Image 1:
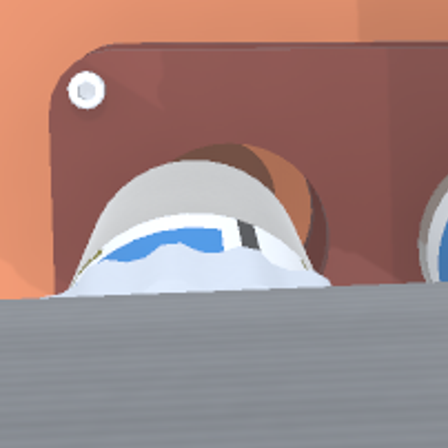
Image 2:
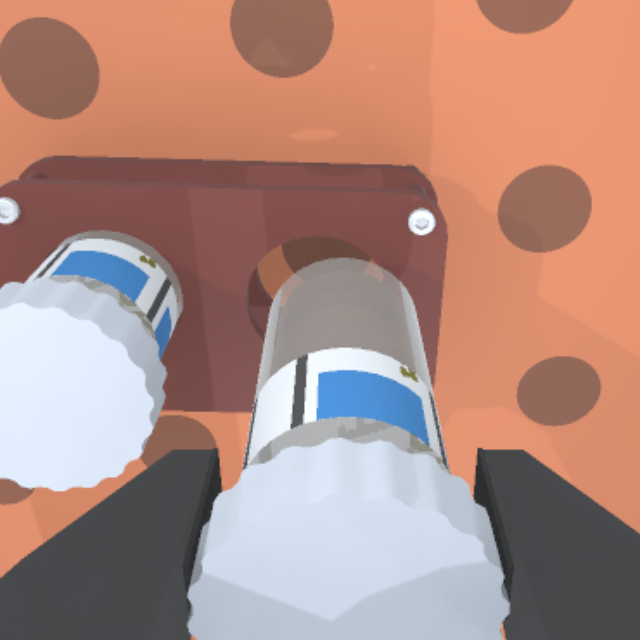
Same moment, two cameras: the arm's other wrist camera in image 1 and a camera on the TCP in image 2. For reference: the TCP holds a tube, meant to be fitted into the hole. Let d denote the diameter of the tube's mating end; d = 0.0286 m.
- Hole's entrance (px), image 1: [228, 243]
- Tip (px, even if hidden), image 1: [194, 262]
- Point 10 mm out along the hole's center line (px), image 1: [232, 263]
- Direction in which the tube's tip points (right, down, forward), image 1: [-0.01, -0.17, 0.99]
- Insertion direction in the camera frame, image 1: [-0.02, -0.18, 0.98]
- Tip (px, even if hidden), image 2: [342, 322]
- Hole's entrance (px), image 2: [317, 302]
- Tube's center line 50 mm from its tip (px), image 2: [346, 518]
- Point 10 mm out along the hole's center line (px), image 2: [316, 326]
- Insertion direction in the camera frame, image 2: [0.00, -0.39, 0.92]
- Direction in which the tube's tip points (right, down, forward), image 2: [-0.01, -0.40, 0.92]
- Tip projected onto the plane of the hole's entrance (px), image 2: [342, 301]
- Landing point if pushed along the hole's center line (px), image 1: [193, 245]
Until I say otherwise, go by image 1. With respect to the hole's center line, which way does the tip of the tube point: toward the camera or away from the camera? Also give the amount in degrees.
Away, 1°
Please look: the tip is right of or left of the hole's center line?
Left
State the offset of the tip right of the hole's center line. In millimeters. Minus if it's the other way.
-5.1
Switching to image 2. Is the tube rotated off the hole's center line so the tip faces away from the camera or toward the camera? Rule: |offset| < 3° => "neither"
neither
